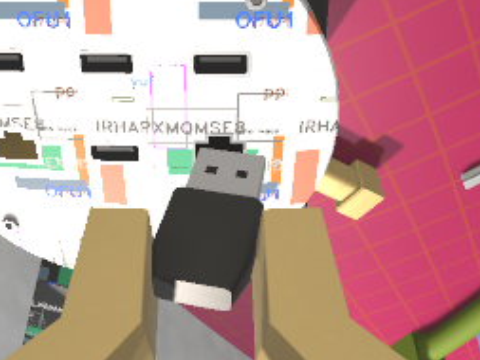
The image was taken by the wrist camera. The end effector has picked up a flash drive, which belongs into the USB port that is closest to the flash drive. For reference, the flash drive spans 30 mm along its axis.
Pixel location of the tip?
[232, 160]
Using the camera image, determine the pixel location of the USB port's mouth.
[220, 64]
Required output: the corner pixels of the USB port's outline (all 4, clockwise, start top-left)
[193, 54], [247, 54], [247, 73], [194, 73]
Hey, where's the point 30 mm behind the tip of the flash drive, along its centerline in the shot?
[191, 293]
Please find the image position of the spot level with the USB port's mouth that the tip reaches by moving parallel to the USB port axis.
[226, 71]
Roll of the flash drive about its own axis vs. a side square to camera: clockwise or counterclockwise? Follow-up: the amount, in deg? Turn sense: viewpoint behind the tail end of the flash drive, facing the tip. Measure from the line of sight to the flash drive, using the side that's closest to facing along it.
Counterclockwise, 11.2°
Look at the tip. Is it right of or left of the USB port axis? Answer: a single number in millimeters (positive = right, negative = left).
1.3
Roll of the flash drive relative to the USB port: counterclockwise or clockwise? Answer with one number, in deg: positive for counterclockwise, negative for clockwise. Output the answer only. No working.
0.0
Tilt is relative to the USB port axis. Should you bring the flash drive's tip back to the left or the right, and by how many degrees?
The left, 13.5°
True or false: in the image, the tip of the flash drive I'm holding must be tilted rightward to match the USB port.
False
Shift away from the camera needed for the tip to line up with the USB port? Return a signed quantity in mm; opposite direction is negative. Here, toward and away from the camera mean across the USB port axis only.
-2.1
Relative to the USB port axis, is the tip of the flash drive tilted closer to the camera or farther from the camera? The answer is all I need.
Closer
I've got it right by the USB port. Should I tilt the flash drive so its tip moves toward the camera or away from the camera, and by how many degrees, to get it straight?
Tip away from the camera, 4.7°
